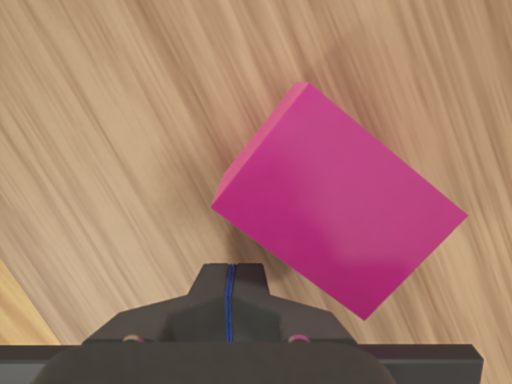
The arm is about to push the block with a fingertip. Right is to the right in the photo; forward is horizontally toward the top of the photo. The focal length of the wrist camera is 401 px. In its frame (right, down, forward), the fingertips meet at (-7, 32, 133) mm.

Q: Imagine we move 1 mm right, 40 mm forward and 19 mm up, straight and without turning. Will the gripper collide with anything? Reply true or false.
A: true
